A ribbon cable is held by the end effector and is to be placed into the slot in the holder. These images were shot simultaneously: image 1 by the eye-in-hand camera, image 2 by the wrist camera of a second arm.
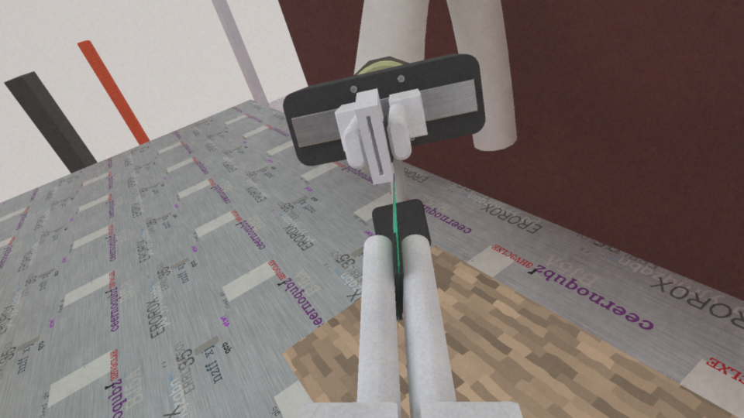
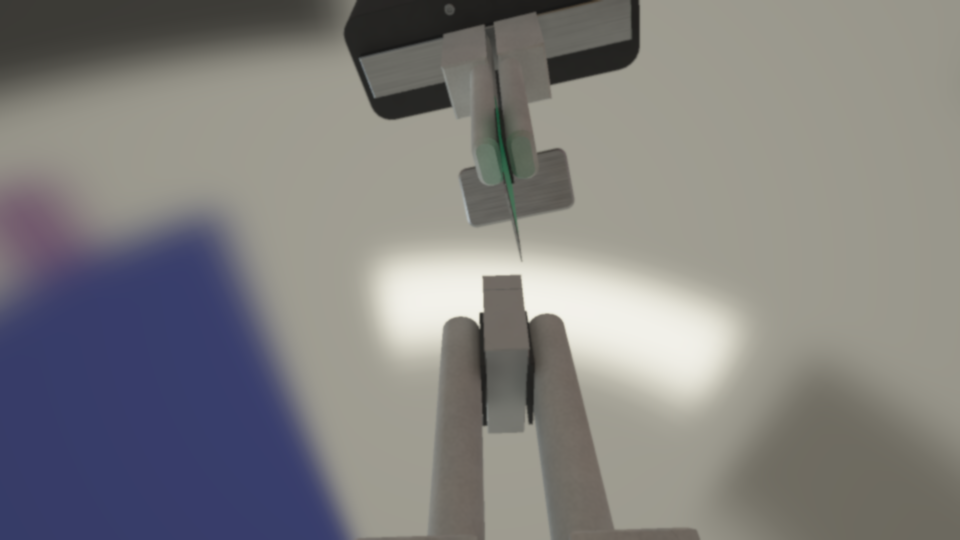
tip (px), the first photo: (393, 198)
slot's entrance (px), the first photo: (375, 147)
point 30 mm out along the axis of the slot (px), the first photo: (375, 179)
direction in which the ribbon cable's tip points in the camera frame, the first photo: [0.02, -0.58, 0.81]
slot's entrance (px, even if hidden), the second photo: (501, 322)
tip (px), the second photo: (514, 229)
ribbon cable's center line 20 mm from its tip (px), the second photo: (509, 188)
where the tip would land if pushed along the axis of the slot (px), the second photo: (520, 290)
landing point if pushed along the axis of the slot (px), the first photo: (391, 169)

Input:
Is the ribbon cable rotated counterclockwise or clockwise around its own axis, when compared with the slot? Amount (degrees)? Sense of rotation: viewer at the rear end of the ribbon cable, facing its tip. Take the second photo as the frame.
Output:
11 degrees clockwise

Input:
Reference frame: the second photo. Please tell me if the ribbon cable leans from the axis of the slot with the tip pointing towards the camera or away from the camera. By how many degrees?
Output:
2 degrees away

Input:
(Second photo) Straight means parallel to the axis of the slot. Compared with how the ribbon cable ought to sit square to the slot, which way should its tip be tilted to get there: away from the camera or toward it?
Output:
Toward it

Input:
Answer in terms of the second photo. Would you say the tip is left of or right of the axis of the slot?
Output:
right

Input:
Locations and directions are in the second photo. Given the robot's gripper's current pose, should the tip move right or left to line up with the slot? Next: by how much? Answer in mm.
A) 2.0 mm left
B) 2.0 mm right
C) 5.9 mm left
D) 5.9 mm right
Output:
C

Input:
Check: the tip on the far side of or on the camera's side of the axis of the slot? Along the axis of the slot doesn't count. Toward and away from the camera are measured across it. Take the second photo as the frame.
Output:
camera's side

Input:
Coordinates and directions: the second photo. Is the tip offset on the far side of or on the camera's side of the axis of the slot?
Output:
camera's side

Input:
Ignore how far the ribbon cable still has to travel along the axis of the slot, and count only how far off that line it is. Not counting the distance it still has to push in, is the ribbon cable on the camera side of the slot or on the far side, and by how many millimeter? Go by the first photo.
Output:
On the far side, 11.9 mm.

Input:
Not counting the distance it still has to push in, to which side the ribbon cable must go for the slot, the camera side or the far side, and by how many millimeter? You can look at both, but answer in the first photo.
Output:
To the camera side, 11.9 mm.
